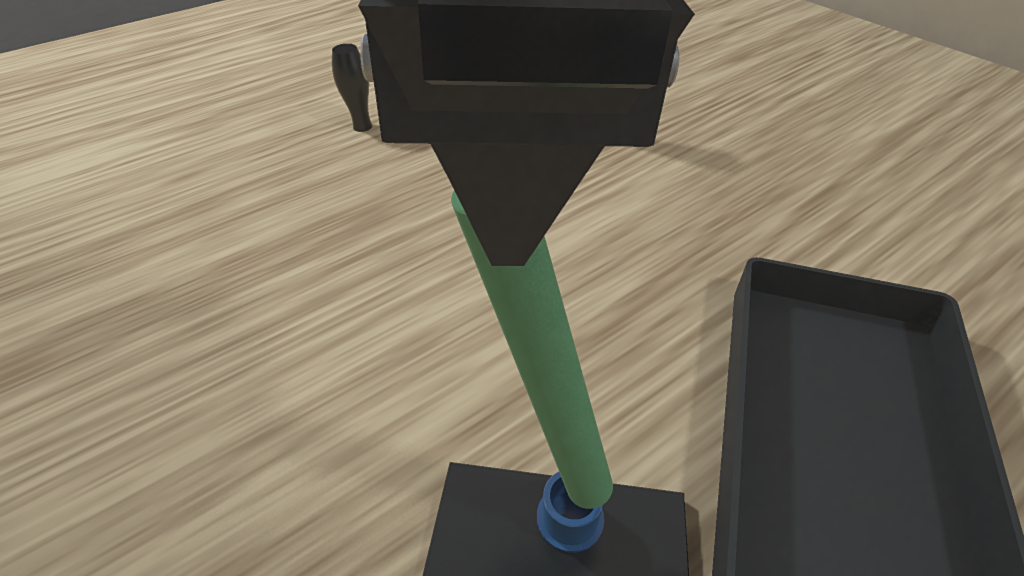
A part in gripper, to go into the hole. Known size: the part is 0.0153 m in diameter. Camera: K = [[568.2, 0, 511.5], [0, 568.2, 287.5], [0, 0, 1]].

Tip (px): (589, 486)
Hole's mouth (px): (573, 496)
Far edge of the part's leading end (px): (592, 464)
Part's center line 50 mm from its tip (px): (561, 401)
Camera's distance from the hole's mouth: 21.2 cm
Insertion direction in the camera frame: [0.02, 0.69, 0.72]
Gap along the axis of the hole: 1.14 cm
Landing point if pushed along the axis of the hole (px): (587, 500)
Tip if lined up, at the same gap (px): (575, 481)

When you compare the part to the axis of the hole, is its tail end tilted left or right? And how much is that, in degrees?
Left, 13.4°

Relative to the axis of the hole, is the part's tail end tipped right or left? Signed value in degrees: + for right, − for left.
-13.4

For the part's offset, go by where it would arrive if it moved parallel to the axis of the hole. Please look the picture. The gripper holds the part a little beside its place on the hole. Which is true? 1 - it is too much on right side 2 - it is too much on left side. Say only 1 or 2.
1

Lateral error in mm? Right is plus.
5.0 mm
